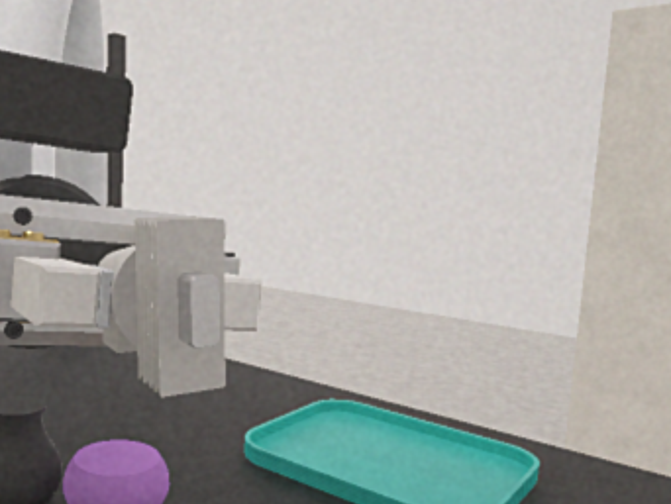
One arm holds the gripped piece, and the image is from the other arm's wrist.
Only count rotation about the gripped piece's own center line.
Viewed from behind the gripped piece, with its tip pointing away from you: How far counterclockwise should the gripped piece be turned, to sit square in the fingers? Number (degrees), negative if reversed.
7.2
